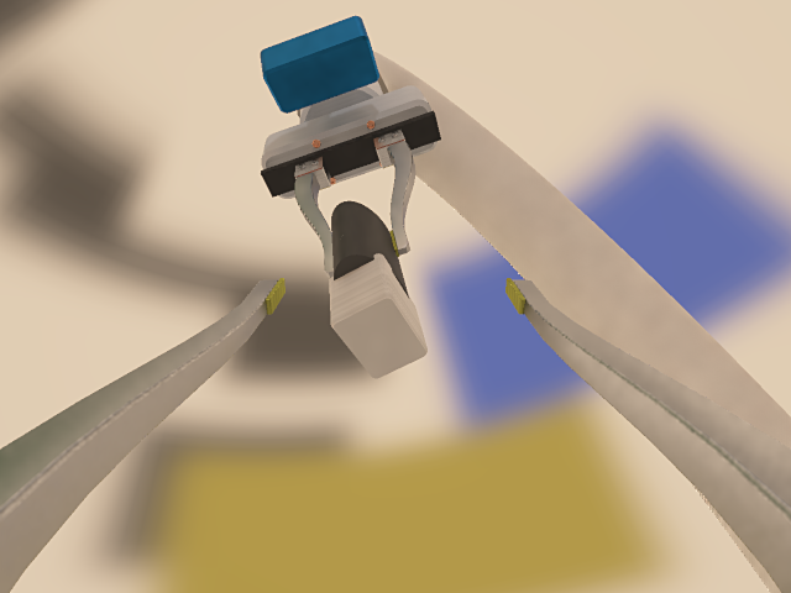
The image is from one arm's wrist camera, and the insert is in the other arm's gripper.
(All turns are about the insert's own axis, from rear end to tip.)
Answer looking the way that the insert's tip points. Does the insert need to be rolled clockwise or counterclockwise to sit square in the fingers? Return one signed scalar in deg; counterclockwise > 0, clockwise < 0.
10
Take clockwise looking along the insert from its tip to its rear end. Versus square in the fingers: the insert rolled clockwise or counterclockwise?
Counterclockwise
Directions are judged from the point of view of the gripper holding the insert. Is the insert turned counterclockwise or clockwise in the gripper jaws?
Clockwise
